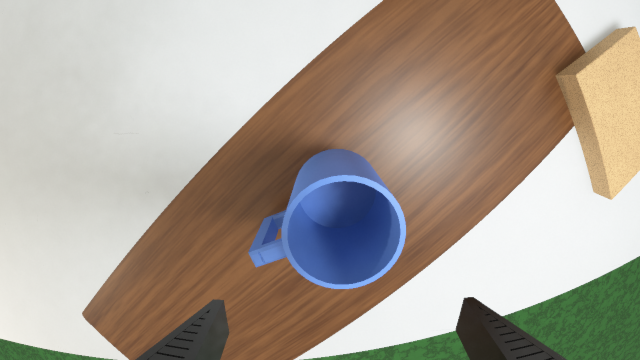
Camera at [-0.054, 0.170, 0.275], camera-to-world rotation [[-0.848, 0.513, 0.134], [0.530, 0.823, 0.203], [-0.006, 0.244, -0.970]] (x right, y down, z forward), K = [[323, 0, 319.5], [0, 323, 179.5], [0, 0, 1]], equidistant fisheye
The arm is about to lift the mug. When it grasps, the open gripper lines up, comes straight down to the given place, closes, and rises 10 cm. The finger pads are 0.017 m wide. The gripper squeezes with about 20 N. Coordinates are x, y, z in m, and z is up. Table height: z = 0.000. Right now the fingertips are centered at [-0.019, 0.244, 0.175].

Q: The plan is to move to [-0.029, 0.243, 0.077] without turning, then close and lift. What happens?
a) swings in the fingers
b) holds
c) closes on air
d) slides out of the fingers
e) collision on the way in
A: b

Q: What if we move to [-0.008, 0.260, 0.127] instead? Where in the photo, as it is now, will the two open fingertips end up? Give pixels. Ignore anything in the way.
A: [252, 290] and [422, 290]

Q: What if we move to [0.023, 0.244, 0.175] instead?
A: [161, 345] and [370, 359]

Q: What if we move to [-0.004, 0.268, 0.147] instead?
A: [248, 326] and [430, 324]

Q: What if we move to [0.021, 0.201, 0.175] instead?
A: [102, 271] and [322, 289]

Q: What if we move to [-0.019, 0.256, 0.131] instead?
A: [262, 282] and [438, 280]

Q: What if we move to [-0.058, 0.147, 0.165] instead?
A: [166, 45] and [431, 42]

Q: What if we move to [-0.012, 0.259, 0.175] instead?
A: [237, 345] and [457, 341]
